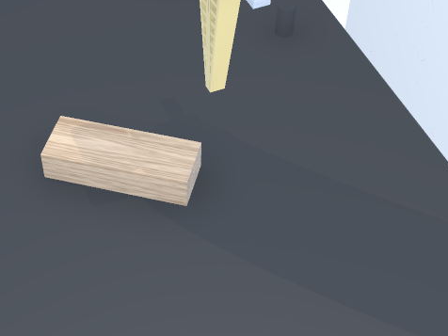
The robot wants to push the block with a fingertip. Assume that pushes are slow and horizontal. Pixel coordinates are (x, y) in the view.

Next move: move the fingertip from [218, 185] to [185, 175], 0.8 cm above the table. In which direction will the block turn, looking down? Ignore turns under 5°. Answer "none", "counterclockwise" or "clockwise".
none
